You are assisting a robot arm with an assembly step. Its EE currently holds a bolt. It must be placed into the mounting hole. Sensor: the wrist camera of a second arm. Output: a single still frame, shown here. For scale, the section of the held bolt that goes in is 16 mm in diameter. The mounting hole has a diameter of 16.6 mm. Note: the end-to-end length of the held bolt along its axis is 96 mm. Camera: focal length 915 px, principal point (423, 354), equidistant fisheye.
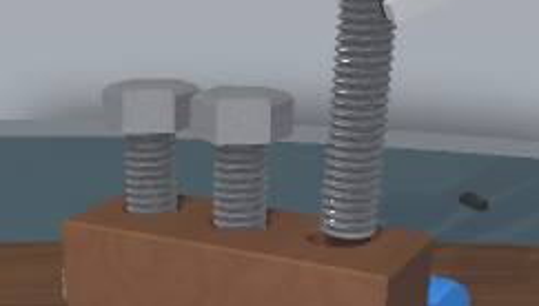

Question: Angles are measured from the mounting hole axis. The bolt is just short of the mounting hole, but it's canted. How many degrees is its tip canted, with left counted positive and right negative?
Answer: +2°

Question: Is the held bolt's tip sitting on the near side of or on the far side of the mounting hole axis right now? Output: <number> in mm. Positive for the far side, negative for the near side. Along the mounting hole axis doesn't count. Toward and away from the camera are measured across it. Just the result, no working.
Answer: -0.5
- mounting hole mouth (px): (337, 236)
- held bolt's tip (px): (348, 229)
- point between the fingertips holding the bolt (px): (364, 7)
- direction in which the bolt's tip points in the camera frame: [-0.11, 0.88, 0.46]
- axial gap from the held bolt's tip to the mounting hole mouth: 2.3 mm
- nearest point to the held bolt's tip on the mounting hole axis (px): (337, 228)
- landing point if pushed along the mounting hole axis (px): (347, 237)
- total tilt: 3°
